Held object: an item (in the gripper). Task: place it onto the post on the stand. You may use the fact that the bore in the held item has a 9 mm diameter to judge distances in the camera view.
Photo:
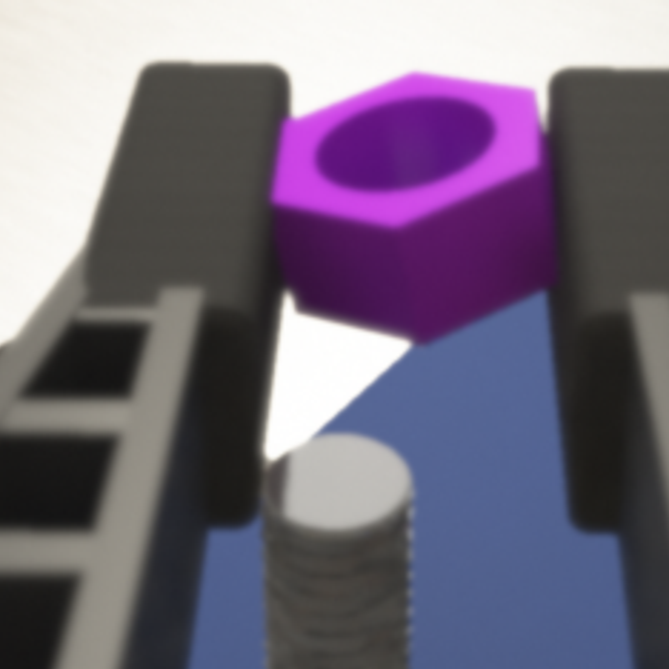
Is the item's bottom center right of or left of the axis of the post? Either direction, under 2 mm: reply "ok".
right
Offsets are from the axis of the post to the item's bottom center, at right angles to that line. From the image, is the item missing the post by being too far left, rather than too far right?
No
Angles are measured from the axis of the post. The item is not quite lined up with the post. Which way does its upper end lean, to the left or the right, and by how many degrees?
To the left, 11°
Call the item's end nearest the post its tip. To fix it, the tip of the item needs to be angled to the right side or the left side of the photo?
It needs to be angled to the left side.
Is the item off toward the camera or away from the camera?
away from the camera
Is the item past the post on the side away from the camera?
Yes
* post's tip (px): (336, 479)
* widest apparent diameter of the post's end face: 150 px
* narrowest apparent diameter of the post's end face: 100 px
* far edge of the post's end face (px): (338, 431)
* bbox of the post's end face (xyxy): [261, 431, 411, 531]
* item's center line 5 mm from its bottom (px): (411, 174)
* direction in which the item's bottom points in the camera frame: [0.17, 0.91, 0.39]
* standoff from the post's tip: 12.1 mm
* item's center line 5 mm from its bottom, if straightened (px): (431, 172)
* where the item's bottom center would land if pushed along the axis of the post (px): (426, 458)
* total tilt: 11°
